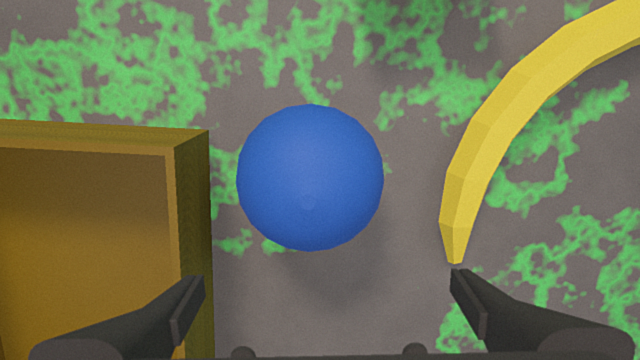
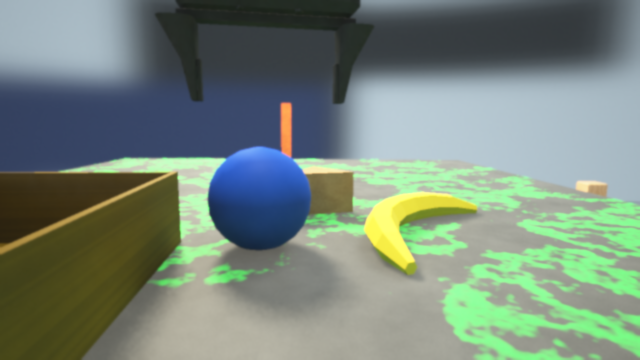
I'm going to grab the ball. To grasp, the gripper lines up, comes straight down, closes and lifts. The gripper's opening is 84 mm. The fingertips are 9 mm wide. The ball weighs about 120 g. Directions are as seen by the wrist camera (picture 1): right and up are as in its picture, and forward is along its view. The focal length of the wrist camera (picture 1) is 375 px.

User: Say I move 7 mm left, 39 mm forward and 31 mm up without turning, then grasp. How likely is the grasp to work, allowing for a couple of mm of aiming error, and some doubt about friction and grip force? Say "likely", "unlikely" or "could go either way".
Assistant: could go either way

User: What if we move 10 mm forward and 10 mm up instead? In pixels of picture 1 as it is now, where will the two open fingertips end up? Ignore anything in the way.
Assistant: (213, 249) and (440, 243)

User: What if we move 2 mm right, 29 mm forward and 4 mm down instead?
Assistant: (230, 275) and (430, 270)
